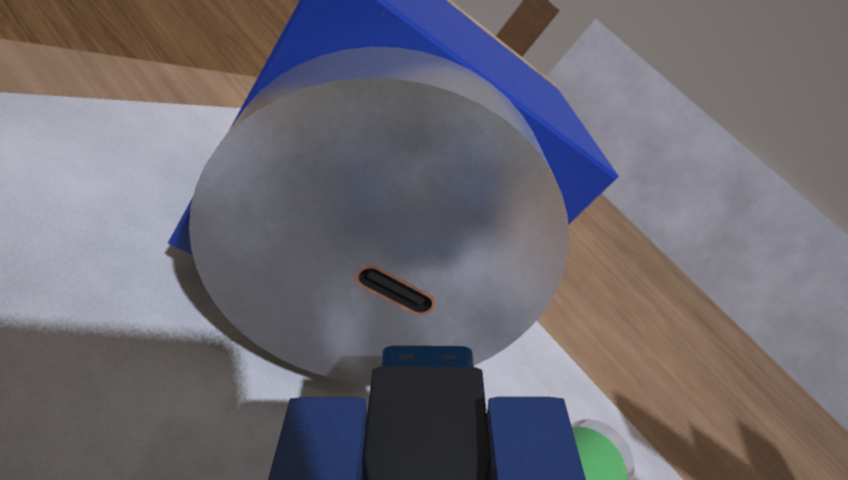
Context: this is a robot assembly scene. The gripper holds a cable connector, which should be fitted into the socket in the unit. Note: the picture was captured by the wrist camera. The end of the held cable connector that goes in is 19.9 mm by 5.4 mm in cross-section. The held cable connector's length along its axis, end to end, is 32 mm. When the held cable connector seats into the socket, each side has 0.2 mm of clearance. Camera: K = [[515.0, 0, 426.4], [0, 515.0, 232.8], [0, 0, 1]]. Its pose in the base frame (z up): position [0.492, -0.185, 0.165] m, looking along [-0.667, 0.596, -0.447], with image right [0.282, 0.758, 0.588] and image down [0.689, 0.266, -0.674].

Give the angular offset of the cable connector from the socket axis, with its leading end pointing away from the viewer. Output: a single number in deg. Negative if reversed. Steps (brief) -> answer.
If it were straight, the cable connector would be seen about 48° from end-on
It's seen about 50° from end-on
Its tail end leans 50 - 48 = 2° away from the viewer, so its leading end points toward the viewer
Answer: -2
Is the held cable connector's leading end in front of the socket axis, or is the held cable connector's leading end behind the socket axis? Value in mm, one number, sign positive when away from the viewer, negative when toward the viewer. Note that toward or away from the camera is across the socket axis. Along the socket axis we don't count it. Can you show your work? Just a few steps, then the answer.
Leading end at [427, 353], socket at [396, 291]
Gap along the axis ≈ 17.0 mm
Pushed straight in, it lands at [425, 300]
Its miss has a component of 9.7 px away from the viewer
Scale that way ≈ 3.09 px/mm
Offset = 9.7 / 3.09 = 3.1 mm
Answer: 3.1
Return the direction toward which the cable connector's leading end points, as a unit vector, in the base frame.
[-0.95, 0.32, 0.05]
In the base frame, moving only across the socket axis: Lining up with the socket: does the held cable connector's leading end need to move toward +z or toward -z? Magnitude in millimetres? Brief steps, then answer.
Move to the right ≈ -7.2 mm, along [0.26, 0.78, 0.57]
Move away from the viewer ≈ -3.1 mm, along [0.18, 0.54, -0.82]
z: -7.2 × 0.57 + -3.1 × -0.82 = -1.6 mm
Answer: 1.6 mm -z
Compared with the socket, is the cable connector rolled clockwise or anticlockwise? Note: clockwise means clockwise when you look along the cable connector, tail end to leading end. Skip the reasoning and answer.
anticlockwise
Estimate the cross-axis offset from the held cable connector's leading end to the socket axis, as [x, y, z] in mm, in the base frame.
[-2.5, -7.3, -1.5]
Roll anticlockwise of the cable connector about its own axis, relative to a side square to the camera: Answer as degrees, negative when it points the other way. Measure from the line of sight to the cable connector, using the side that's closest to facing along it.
0
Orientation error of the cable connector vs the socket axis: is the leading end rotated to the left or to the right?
right
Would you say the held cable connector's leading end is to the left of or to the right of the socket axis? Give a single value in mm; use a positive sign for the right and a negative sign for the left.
7.2
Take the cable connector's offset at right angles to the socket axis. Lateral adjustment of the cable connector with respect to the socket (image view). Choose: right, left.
Left
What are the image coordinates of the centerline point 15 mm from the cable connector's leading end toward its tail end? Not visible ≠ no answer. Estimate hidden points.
[427, 413]
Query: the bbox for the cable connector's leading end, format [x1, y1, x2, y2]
[382, 344, 472, 361]
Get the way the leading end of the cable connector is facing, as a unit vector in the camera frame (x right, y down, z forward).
[0.01, -0.60, 0.80]
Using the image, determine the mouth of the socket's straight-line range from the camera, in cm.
12.6 cm
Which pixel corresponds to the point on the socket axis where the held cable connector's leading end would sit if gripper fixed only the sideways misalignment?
[394, 343]
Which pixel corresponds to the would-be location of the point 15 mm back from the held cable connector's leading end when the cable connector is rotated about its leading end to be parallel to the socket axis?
[429, 411]
